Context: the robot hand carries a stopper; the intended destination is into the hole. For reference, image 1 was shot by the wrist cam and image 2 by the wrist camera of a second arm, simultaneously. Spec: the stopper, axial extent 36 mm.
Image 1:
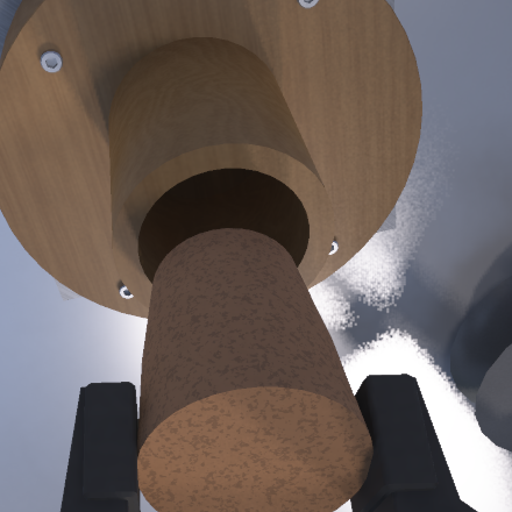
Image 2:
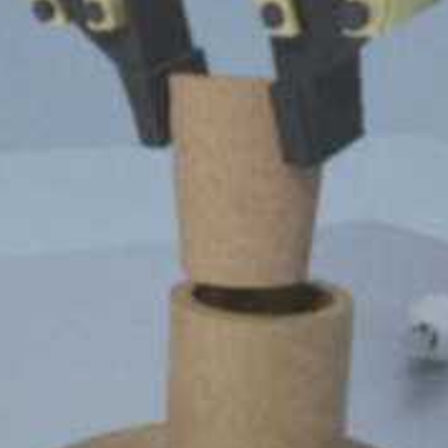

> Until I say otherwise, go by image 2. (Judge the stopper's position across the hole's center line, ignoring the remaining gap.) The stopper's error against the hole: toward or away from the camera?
Toward

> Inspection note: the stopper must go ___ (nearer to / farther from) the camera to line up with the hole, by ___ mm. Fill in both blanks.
Farther from, 3.8 mm

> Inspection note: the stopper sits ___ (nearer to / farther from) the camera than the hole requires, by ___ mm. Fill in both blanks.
Nearer to, 3.8 mm

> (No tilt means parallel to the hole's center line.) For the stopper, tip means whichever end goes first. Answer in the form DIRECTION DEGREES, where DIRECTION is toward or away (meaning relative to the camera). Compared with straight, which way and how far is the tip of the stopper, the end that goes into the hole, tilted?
toward 2.6

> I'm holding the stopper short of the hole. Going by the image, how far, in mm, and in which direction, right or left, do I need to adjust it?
3.6 mm, right

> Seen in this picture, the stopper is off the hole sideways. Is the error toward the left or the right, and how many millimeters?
Toward the left, 3.6 mm
